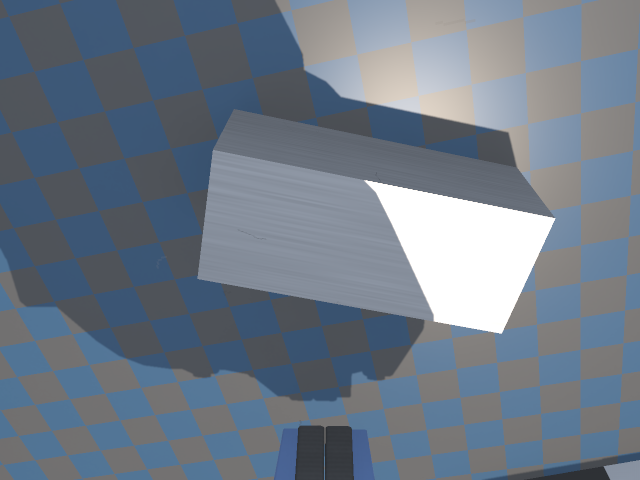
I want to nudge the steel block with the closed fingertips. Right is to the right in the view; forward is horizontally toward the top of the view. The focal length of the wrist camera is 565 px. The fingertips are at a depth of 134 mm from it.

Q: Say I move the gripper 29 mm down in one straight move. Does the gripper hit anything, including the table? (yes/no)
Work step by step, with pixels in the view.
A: Path of the gripper's tip: (324, 449) to (325, 366)
Height above the table: 19 mm to -10 mm
After 20 mm, a finger hits the table at (328, 368).
Answer: yes
